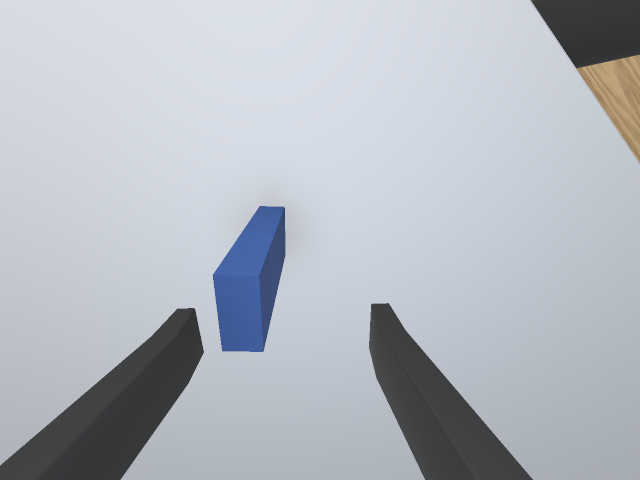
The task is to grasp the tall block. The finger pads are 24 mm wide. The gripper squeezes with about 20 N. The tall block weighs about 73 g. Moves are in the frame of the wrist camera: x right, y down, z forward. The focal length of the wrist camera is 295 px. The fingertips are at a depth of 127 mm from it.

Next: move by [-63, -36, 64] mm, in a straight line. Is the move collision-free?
No.

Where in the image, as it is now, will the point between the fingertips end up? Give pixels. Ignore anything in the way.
[199, 242]

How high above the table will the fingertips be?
39 mm
